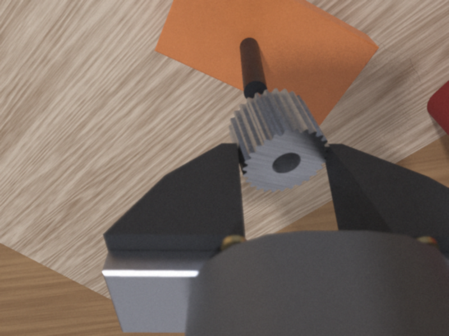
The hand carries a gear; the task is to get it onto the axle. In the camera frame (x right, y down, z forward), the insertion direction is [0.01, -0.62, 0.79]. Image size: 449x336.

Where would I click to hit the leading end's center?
(267,122)

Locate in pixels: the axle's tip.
(255,91)

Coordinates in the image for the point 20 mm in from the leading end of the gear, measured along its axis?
(285,161)

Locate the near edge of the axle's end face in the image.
(253,81)

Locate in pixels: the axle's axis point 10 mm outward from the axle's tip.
(257,104)

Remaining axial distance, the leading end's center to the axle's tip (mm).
10.4 mm

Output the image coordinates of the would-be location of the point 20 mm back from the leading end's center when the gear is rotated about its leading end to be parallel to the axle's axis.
(273,154)

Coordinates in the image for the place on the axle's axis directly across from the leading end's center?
(257,105)

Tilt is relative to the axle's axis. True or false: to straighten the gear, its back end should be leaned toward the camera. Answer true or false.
true

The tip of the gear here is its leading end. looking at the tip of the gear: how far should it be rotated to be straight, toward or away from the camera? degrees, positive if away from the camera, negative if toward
+12°

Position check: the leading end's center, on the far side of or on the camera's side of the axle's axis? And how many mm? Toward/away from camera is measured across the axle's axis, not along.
far side, 7.5 mm

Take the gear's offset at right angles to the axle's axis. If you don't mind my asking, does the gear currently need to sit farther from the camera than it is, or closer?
closer

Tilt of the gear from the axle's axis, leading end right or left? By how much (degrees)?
left, 10°
